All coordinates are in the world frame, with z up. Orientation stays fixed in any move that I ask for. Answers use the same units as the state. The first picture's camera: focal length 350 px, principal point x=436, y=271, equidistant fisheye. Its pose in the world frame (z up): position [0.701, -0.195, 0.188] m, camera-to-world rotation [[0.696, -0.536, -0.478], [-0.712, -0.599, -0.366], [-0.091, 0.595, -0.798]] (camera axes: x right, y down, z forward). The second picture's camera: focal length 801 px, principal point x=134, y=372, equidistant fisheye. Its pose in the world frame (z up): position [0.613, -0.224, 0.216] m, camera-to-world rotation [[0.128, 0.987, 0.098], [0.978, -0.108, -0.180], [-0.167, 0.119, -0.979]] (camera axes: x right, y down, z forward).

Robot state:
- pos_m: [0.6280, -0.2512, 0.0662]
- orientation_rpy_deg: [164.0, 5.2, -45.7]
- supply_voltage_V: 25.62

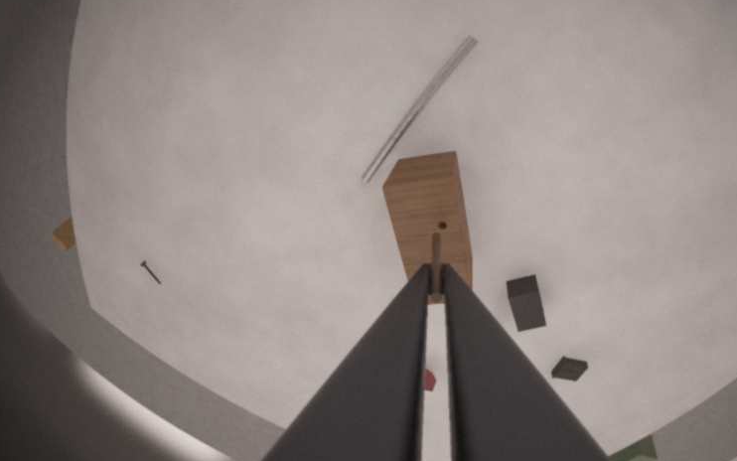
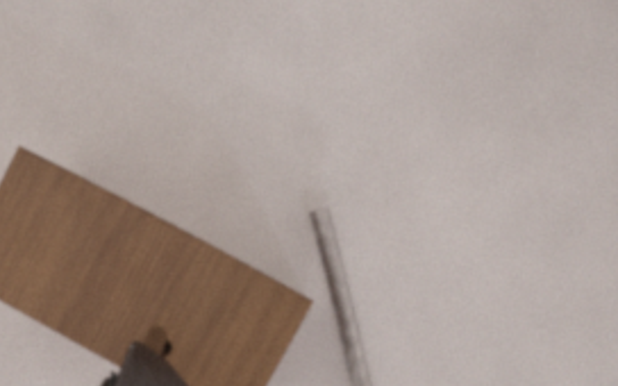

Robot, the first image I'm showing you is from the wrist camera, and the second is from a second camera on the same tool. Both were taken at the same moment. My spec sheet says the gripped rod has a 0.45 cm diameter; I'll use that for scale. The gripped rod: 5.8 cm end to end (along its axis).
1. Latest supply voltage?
25.62 V
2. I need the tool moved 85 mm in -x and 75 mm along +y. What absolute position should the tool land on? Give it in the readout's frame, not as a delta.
[0.5430, -0.1762, 0.0662]
